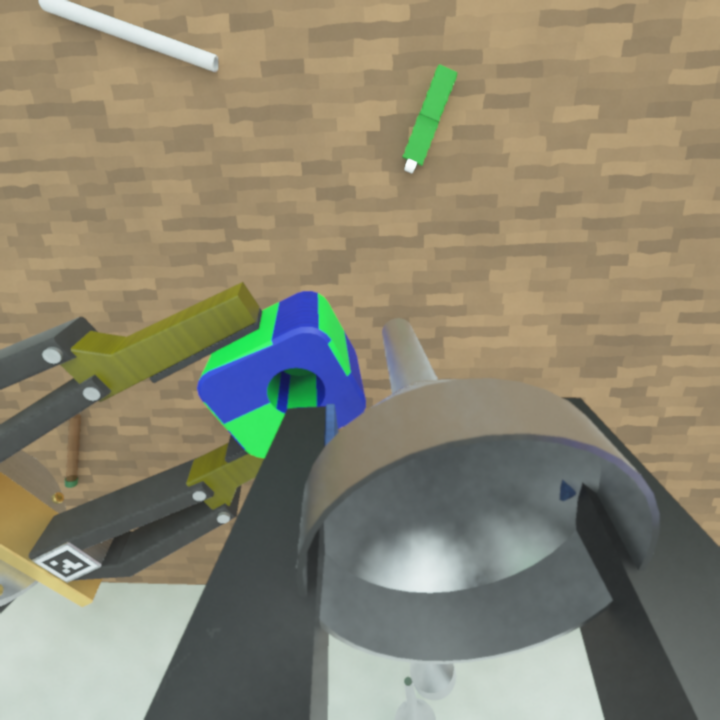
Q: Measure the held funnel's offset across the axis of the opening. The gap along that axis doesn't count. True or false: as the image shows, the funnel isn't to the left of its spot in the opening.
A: True

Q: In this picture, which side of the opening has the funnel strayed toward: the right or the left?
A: It has strayed toward the right.

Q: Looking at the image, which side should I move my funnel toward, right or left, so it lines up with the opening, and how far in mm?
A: Left, 31 mm

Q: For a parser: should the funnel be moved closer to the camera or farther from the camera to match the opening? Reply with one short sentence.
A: It should be moved farther from the camera.

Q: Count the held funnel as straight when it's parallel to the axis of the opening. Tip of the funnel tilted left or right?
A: Right

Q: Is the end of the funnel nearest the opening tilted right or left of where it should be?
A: right
